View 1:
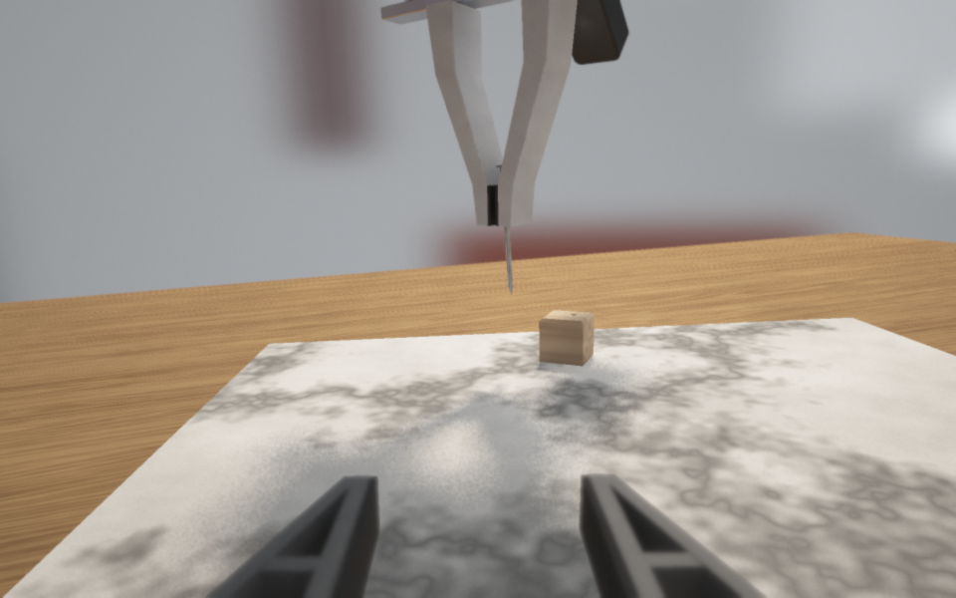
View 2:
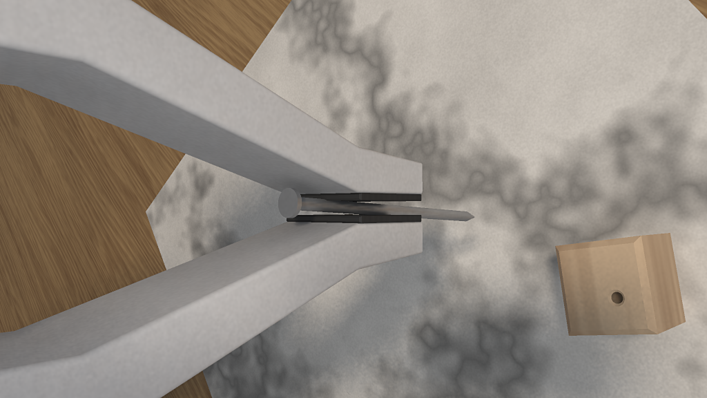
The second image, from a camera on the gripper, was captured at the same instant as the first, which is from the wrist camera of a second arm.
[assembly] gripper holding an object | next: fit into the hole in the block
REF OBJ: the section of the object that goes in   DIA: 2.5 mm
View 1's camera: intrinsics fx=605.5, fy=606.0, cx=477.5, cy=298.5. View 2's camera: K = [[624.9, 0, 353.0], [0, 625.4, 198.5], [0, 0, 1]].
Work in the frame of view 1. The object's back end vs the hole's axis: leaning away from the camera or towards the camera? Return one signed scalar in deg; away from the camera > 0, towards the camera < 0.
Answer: 1
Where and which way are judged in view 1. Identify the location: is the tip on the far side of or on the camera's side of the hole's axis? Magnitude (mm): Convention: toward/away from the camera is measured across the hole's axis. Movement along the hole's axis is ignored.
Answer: 18 mm to the camera's side
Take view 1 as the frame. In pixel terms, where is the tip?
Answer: (511, 294)
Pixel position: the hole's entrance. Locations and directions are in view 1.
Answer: (573, 314)
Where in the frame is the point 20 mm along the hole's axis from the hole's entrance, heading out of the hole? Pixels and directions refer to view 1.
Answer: (573, 276)
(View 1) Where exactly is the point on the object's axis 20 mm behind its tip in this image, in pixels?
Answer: (508, 254)
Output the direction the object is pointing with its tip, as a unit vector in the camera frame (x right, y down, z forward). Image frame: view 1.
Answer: [0.08, 0.98, 0.18]
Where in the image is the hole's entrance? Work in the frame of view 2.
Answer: (616, 298)
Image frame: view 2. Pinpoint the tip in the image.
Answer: (473, 217)
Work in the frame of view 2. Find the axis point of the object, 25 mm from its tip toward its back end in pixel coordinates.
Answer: (413, 212)
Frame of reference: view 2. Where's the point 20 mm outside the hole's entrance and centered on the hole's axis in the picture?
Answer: (580, 307)
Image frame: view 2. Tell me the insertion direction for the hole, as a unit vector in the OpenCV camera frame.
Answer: [0.69, 0.01, 0.73]
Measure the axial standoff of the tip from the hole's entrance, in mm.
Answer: 15
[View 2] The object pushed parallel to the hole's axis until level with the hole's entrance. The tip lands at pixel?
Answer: (503, 216)
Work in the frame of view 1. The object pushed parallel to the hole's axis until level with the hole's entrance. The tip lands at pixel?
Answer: (511, 323)
